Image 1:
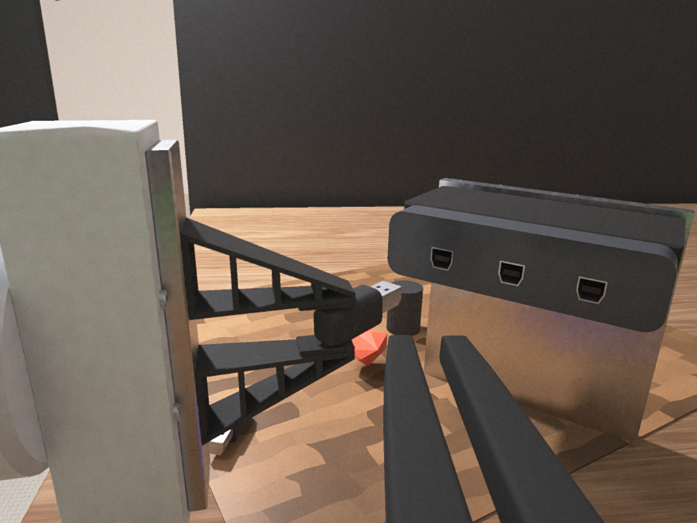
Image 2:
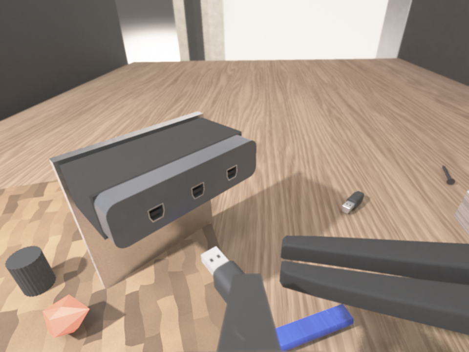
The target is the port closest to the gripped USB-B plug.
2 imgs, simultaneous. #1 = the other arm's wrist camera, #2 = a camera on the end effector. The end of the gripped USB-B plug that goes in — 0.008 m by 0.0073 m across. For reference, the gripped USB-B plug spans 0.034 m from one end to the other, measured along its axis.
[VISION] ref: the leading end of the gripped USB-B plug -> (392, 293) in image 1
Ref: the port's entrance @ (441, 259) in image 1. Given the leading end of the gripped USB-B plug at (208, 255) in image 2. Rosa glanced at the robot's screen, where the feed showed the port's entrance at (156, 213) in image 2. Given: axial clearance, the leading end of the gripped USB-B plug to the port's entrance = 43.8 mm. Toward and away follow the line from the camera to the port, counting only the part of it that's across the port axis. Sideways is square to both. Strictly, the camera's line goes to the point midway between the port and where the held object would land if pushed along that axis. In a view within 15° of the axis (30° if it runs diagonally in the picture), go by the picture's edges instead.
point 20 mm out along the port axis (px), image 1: (421, 273)
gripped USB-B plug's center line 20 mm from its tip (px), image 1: (354, 312)
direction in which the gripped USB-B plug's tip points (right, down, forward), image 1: [0.66, -0.27, 0.70]
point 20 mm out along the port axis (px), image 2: (178, 230)
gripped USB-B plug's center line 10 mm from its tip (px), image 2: (221, 270)
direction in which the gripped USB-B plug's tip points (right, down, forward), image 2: [-0.58, -0.44, 0.68]
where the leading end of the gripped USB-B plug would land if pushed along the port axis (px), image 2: (156, 213)
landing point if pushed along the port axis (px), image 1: (441, 259)

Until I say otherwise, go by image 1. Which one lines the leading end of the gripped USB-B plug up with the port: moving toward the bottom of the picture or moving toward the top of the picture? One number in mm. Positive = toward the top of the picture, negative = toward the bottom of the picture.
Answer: 0.0

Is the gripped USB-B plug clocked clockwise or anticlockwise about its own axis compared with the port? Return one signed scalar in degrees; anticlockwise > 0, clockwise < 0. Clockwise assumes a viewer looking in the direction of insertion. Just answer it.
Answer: 1

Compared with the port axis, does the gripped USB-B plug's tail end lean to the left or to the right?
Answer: left

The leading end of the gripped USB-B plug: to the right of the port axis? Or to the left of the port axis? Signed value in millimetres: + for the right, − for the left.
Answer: 0.0

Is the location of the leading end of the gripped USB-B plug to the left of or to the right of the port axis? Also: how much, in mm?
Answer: 0.0 mm
